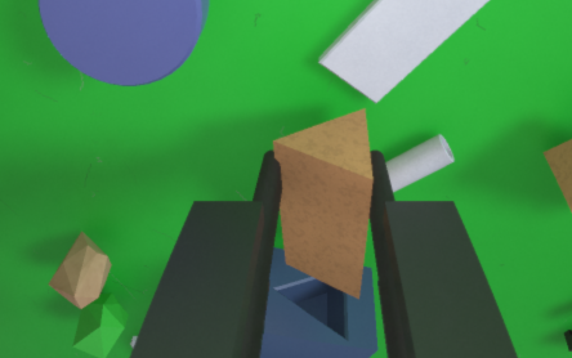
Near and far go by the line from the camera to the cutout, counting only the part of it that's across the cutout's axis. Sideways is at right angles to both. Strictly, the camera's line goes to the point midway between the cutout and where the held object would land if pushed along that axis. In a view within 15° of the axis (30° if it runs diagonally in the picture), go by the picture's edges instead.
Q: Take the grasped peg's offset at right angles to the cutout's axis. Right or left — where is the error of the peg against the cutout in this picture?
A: Left
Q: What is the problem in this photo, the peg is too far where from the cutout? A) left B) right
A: A
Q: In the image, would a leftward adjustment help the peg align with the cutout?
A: No
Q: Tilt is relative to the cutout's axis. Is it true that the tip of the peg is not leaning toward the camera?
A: Yes
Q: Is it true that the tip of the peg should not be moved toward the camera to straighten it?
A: No
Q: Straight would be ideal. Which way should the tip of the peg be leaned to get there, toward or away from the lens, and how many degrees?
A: Toward the lens, 10°
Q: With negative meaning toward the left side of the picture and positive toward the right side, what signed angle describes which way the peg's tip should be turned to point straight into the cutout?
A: -17°
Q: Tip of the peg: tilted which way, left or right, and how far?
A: 17° to the right
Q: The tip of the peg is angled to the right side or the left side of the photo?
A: It is angled to the right side.
